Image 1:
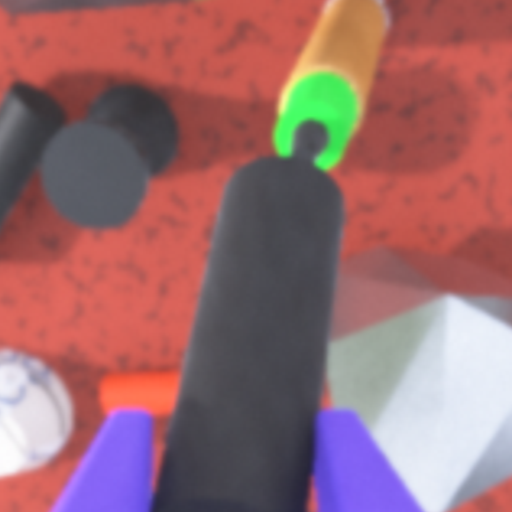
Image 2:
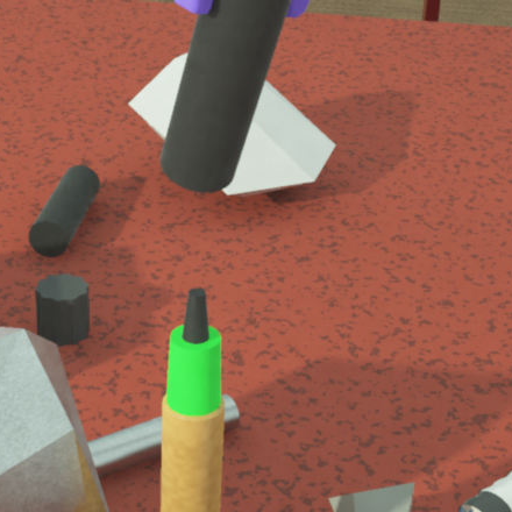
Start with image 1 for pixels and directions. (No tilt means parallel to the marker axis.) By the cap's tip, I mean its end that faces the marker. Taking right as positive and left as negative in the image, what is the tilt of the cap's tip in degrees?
-7.2°
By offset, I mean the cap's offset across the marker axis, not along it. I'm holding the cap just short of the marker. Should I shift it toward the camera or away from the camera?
I should shift it away from the camera.
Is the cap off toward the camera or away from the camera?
toward the camera
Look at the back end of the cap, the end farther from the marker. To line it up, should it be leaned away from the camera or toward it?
Toward it
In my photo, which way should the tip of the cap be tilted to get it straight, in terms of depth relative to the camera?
Away from the camera
